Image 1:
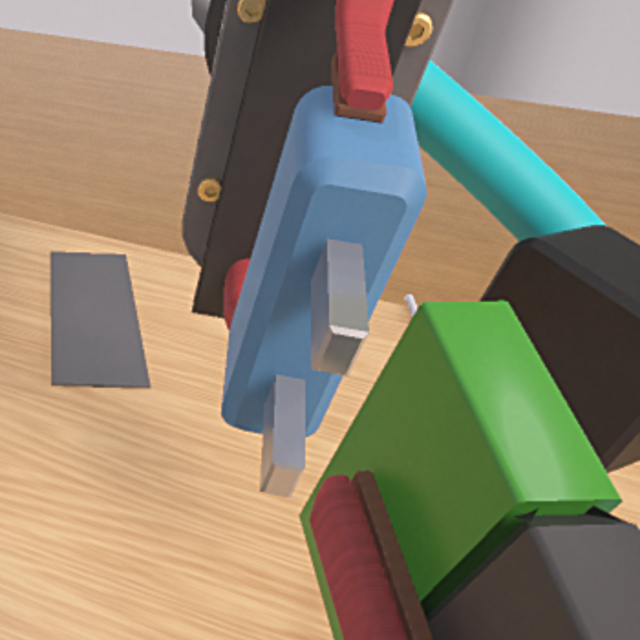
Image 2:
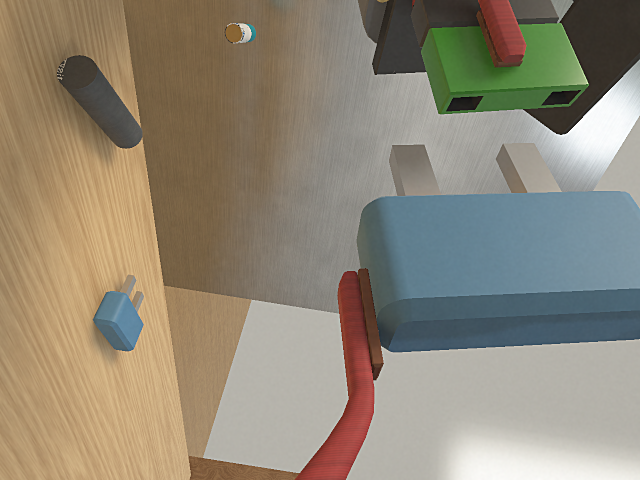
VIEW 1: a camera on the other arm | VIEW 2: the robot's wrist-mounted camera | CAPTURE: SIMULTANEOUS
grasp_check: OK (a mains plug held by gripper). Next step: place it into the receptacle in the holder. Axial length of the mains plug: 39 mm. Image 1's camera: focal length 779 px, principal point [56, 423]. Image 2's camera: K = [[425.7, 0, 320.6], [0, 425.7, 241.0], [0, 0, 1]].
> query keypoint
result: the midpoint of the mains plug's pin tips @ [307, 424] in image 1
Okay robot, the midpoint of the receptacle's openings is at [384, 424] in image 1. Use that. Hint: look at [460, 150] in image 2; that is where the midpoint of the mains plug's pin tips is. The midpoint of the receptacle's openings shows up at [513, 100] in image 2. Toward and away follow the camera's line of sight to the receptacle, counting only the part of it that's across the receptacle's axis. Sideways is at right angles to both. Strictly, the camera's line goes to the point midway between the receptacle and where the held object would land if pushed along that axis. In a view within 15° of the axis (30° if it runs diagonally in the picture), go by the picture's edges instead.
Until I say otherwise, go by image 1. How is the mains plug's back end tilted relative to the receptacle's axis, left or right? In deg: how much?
11 degrees right
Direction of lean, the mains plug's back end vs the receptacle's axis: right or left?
Right
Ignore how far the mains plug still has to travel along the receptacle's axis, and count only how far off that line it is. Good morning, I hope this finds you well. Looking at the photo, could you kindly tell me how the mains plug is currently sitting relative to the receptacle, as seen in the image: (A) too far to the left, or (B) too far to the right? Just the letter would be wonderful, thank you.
A
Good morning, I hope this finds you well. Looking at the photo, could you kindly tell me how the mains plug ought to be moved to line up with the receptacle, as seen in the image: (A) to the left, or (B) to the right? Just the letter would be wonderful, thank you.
B
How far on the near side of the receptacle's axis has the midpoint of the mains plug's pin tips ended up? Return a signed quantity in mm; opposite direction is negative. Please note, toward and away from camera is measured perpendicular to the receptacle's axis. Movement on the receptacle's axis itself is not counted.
-13.5
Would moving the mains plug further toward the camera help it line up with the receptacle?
Yes
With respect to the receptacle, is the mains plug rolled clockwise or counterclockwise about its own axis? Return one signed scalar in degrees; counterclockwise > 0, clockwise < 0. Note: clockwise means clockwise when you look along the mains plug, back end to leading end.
0
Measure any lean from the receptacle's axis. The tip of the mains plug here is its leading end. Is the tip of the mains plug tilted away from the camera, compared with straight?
No
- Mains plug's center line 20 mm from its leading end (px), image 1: [307, 315]
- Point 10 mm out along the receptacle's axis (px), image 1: [352, 343]
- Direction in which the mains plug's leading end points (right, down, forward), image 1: [-0.21, 0.72, -0.66]
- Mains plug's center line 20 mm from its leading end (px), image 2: [491, 228]
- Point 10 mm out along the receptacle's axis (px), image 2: [527, 140]
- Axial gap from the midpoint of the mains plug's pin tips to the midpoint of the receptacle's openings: 11.5 mm
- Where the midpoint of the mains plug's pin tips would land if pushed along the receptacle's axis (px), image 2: [446, 103]
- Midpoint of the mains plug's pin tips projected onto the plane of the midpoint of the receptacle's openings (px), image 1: [335, 511]
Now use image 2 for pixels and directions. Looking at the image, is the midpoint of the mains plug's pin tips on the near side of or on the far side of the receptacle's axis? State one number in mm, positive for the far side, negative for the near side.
-9.0
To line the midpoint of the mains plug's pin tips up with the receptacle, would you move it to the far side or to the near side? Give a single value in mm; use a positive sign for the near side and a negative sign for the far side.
-9.0
